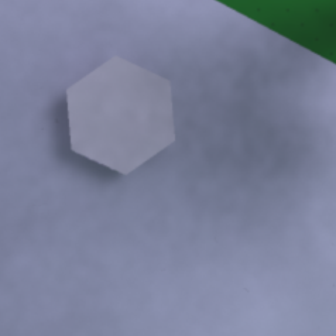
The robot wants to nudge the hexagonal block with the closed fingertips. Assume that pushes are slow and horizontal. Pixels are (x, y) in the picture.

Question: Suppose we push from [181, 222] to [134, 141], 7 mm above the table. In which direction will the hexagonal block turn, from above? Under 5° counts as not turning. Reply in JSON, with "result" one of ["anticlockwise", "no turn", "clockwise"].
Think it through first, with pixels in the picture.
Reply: In the picture, it goes mostly up.
The center of mass is at [119, 116].
The push's line passes through the center of mass.
Pushing up, through the center of mass, slides it with almost no turn.
Answer: {"result": "no turn"}
